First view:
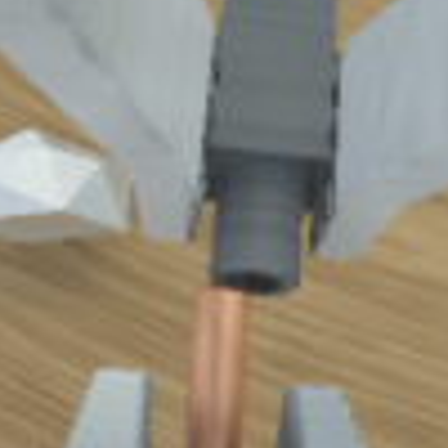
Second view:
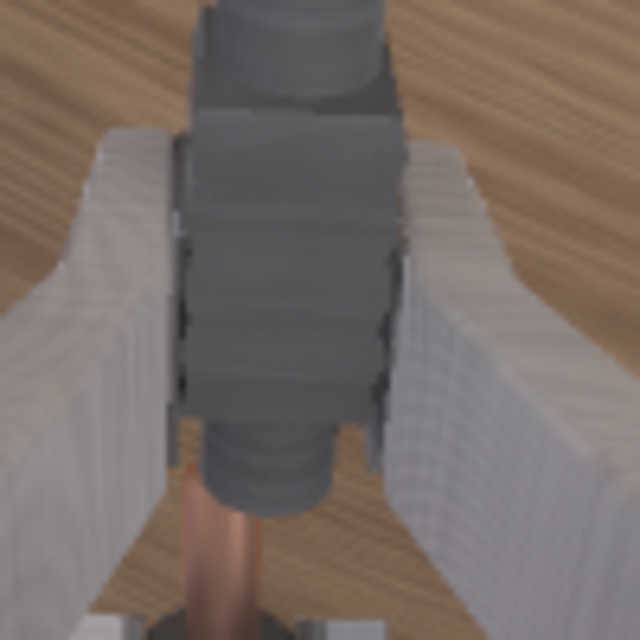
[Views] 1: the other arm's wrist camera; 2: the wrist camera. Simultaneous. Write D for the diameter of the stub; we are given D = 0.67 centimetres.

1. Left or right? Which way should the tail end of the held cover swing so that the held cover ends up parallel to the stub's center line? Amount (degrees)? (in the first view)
left, 1°
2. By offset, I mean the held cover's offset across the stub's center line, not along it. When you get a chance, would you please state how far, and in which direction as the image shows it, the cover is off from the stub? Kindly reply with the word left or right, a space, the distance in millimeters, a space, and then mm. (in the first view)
right 4 mm
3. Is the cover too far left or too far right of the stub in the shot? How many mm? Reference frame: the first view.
Right, 4 mm
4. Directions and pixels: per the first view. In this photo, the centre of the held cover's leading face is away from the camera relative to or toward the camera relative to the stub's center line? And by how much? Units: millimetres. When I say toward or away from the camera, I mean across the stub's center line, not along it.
toward, 1 mm
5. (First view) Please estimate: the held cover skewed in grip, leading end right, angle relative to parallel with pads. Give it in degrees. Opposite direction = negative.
0
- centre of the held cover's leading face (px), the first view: (253, 283)
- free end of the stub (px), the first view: (223, 287)
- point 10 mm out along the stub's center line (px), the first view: (228, 210)
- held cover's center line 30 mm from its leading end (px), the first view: (271, 65)
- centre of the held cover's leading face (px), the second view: (266, 476)
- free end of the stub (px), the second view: (223, 468)
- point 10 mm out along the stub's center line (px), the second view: (225, 377)
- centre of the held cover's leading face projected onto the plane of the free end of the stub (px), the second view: (266, 480)
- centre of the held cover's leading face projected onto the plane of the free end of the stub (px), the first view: (253, 286)
